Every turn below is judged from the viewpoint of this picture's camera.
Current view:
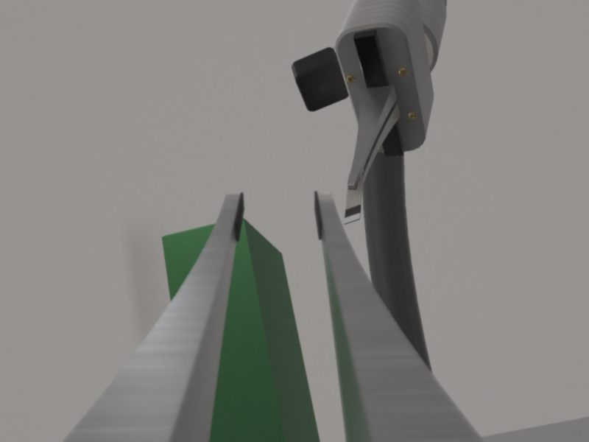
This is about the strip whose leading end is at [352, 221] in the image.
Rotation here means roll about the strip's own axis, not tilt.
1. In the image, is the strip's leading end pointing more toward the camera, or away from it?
toward
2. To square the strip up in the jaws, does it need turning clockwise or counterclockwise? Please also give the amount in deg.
clockwise, 16°
